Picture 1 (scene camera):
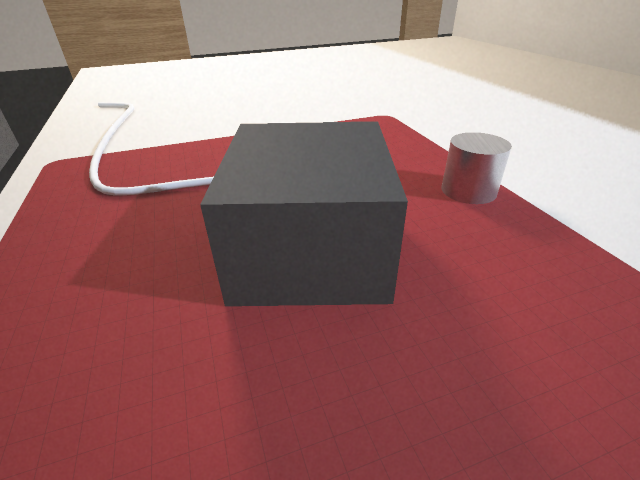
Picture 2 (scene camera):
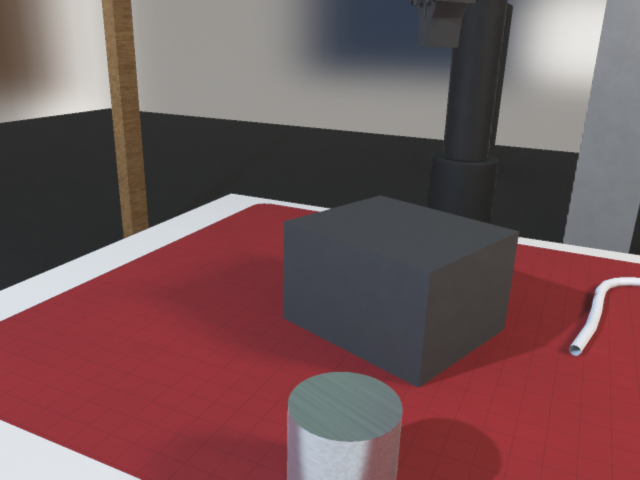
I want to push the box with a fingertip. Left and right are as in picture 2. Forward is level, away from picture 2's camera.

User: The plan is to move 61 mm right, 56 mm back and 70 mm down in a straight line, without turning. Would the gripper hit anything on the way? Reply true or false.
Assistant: false
